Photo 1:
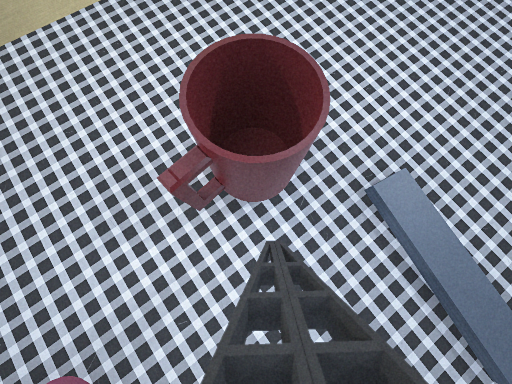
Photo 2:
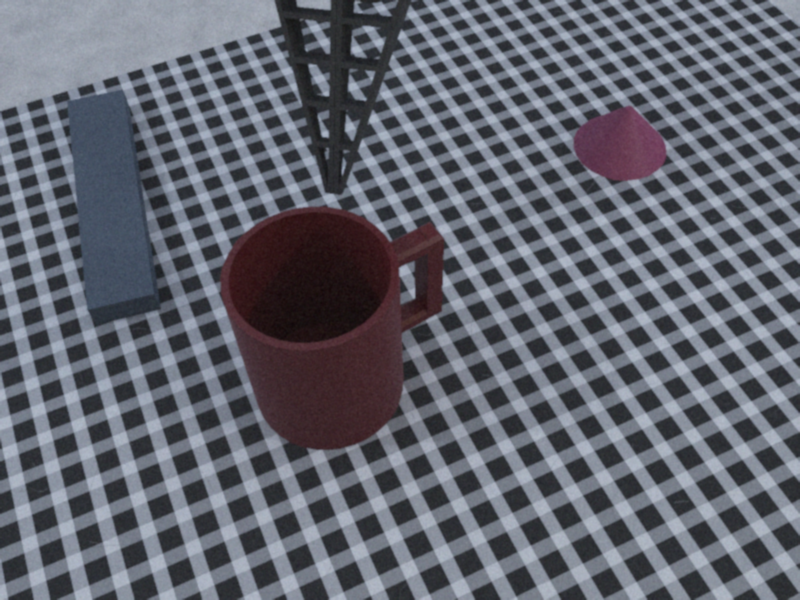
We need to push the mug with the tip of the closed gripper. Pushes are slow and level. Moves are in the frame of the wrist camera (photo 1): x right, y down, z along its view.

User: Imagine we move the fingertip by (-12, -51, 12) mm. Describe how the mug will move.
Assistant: It slides along with almost no turn.

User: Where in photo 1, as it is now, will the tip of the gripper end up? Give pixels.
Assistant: (253, 158)

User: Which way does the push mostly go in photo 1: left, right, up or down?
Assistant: up

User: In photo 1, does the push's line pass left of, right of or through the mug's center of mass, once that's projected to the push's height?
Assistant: Through it

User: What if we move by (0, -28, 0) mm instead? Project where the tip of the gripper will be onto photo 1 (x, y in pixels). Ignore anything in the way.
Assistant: (273, 196)

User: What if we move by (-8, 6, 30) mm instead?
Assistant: (259, 241)

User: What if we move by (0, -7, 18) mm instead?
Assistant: (271, 226)

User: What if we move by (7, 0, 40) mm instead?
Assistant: (278, 230)

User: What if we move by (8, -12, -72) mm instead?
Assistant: (334, 271)

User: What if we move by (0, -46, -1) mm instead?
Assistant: (274, 163)
